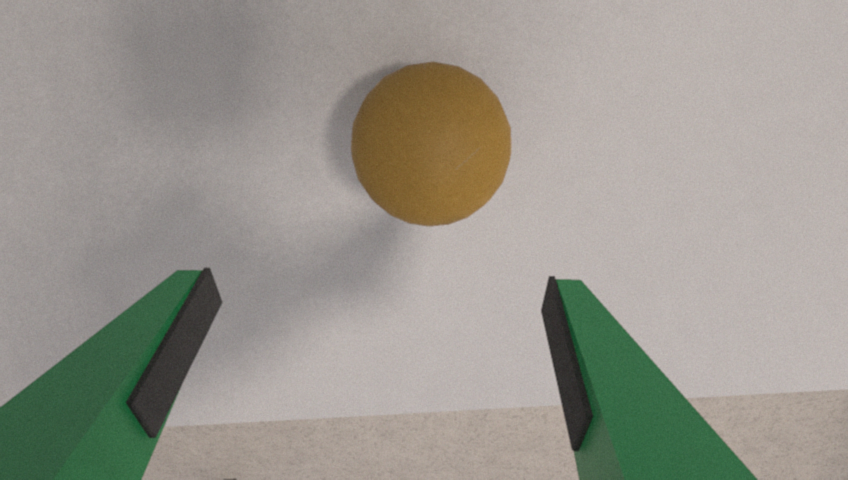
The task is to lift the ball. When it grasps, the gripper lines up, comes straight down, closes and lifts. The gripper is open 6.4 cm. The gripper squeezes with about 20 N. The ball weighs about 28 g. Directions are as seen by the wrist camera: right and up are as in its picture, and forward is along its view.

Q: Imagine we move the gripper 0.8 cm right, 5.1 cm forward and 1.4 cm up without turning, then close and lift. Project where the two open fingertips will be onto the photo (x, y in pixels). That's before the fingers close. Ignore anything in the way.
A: (314, 221) and (526, 226)

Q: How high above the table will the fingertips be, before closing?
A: 2.8 cm

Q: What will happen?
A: A finger catches its edge, and pushes it aside.
